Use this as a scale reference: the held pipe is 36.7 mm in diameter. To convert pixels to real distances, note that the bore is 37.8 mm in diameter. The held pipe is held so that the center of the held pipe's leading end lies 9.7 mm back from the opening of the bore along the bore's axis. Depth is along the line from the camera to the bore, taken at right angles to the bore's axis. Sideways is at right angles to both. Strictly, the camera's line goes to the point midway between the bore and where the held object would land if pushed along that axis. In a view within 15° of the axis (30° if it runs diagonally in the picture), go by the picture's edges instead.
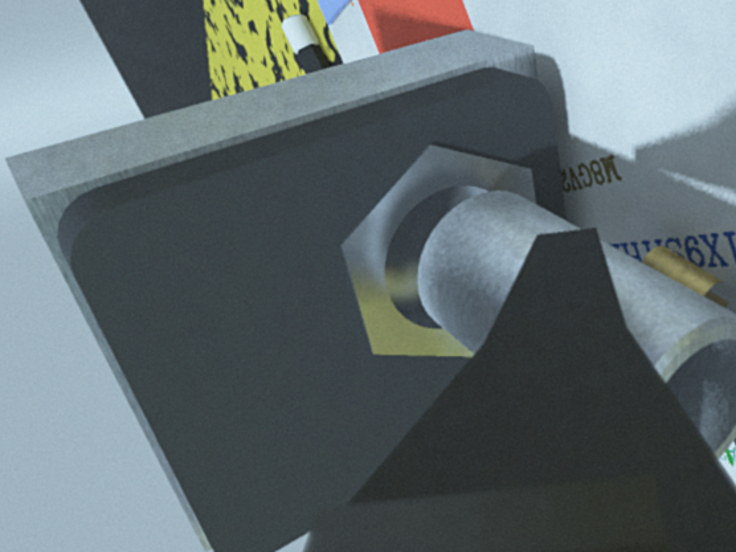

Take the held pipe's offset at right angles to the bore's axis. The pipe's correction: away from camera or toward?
Toward the camera.
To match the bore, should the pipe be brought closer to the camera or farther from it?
Closer
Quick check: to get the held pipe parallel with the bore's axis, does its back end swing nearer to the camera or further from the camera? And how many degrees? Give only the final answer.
2° nearer
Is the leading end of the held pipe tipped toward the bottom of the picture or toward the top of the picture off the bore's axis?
up
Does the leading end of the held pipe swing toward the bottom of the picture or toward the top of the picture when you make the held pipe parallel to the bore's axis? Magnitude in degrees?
2° down
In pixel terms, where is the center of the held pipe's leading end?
(485, 263)
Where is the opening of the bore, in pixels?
(454, 259)
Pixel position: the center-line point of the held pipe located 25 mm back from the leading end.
(547, 305)
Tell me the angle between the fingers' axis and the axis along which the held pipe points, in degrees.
38
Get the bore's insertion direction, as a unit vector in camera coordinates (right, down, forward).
[-0.62, -0.35, 0.70]
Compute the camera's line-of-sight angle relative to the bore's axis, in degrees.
37
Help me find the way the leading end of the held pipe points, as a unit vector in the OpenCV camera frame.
[-0.62, -0.39, 0.68]
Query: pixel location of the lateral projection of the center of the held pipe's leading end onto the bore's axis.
(475, 272)
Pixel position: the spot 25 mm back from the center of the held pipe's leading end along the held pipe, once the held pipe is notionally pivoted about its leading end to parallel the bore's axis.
(547, 301)
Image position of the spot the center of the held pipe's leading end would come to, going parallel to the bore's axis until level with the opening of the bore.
(464, 250)
